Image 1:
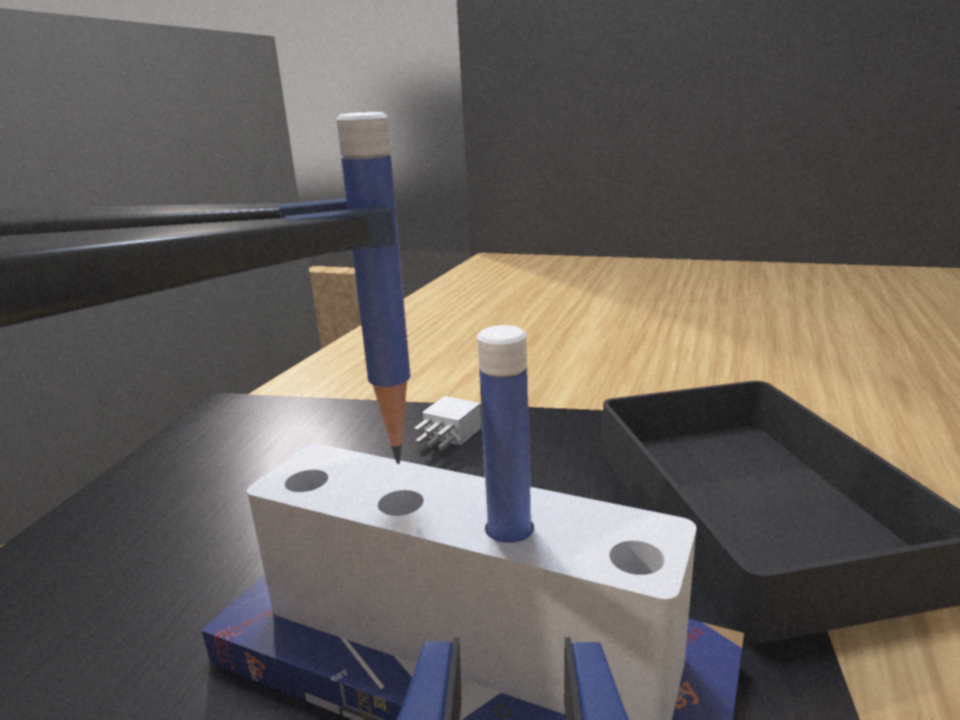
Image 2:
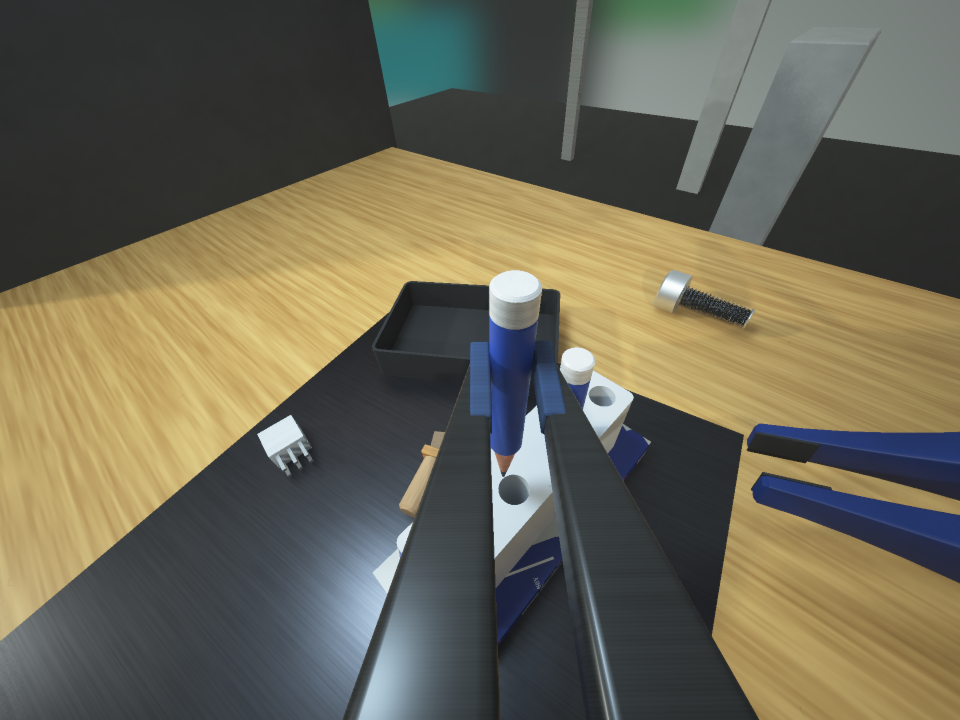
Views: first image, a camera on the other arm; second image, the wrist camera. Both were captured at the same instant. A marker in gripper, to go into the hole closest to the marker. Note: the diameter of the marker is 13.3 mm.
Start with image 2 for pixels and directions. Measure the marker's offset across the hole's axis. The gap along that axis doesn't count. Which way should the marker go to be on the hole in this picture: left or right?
right

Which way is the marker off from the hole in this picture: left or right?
left

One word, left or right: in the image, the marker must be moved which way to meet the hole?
right

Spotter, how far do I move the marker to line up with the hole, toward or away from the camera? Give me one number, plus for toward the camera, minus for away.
+1.2 mm

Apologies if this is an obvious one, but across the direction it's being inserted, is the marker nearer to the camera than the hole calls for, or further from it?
further

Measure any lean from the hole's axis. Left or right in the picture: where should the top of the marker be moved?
Left

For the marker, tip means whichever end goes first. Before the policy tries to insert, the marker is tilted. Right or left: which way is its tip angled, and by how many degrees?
Left, 2.1 degrees
